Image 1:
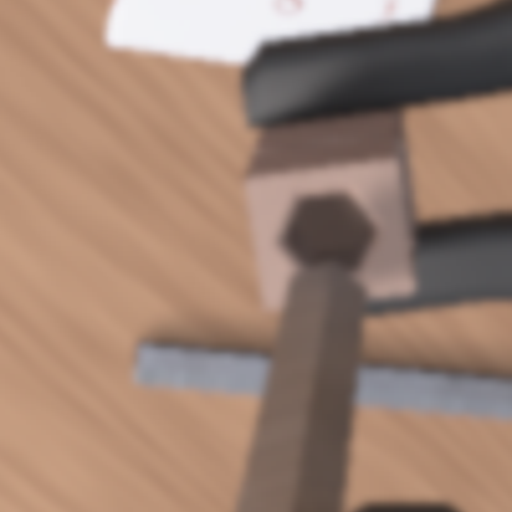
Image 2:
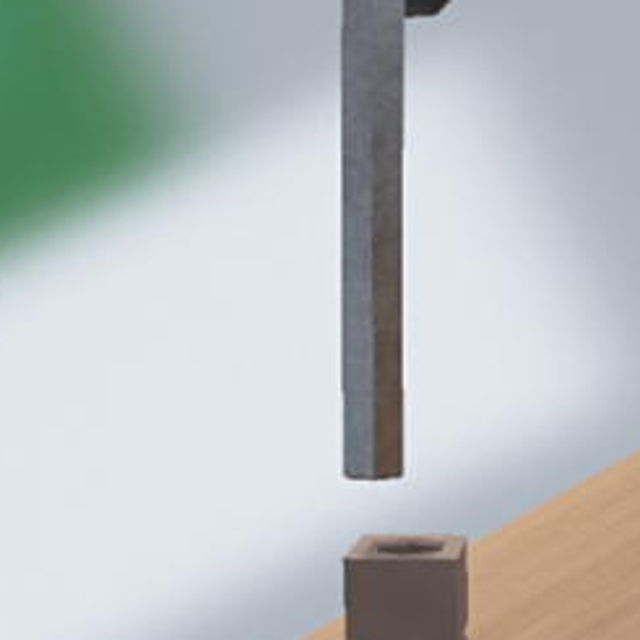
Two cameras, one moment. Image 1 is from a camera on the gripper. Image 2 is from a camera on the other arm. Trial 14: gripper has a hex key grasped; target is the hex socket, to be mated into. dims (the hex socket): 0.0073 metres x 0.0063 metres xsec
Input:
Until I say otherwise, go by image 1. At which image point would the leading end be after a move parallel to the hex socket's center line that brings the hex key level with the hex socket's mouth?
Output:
x=328, y=278
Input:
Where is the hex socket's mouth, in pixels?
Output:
x=330, y=235
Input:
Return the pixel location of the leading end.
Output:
x=324, y=301
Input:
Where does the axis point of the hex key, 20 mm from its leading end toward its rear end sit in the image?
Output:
x=310, y=385
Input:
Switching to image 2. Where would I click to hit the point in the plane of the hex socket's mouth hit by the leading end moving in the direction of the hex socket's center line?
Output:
x=374, y=544
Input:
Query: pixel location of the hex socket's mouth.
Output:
x=407, y=546
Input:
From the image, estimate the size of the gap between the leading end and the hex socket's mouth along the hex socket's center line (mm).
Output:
6.4
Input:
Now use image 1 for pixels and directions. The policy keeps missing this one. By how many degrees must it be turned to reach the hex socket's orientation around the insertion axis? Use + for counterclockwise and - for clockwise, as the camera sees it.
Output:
-10°
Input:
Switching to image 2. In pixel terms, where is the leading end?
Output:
x=373, y=477
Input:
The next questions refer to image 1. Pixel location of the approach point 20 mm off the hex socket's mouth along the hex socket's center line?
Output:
x=318, y=310
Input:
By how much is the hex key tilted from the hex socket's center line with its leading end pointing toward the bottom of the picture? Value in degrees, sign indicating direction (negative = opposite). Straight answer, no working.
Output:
0
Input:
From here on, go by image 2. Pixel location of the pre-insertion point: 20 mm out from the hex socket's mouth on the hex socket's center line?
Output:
x=404, y=330
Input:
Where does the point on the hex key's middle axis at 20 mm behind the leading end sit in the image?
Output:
x=371, y=261
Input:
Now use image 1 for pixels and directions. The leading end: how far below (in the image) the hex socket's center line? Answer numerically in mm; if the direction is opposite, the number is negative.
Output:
3.3
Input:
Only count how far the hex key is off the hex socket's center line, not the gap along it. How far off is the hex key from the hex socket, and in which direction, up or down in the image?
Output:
3.3 mm down
